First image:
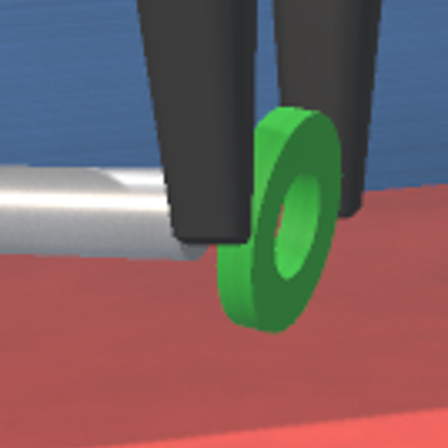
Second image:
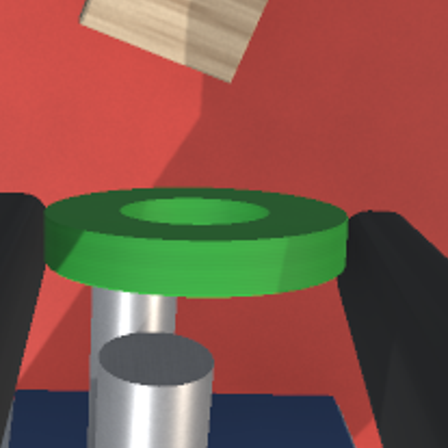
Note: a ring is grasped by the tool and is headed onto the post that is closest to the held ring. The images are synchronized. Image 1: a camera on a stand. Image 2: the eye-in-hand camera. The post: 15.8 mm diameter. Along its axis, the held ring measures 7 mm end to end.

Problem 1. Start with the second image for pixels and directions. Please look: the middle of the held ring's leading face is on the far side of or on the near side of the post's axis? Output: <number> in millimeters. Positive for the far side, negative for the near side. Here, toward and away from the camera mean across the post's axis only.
-1

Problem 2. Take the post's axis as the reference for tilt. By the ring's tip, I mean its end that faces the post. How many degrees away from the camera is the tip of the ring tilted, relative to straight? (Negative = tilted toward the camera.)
-10.4°

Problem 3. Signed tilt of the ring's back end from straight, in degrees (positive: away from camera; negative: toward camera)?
+10.4°

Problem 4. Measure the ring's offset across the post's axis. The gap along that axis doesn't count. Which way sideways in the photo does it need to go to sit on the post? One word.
left

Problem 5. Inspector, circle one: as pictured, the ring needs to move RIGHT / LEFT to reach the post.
Left

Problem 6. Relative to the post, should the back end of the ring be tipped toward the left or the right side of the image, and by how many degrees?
Toward the right side, 2.5 degrees

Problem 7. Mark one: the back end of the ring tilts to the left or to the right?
left

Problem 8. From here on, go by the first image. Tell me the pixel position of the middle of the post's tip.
[194, 215]

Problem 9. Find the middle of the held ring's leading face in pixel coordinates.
[262, 216]

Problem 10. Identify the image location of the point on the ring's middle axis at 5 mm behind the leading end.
[289, 222]

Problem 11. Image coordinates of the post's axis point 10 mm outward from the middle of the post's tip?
[246, 217]

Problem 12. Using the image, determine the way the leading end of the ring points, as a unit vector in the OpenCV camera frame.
[-0.90, -0.24, 0.36]

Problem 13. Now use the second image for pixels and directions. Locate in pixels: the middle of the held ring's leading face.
[193, 260]

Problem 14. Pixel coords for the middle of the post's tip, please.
[156, 358]

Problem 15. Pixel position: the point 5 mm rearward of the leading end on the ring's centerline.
[194, 222]

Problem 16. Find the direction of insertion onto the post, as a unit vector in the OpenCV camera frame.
[-0.03, 0.91, 0.42]

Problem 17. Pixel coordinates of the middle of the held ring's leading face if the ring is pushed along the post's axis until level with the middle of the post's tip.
[185, 362]

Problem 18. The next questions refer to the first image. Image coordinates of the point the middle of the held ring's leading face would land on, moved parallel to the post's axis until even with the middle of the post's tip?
[184, 213]

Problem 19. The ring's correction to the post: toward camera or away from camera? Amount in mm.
Away from camera, 4 mm.

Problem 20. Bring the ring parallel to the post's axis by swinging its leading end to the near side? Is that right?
no

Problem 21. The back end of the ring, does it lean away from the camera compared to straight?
Yes
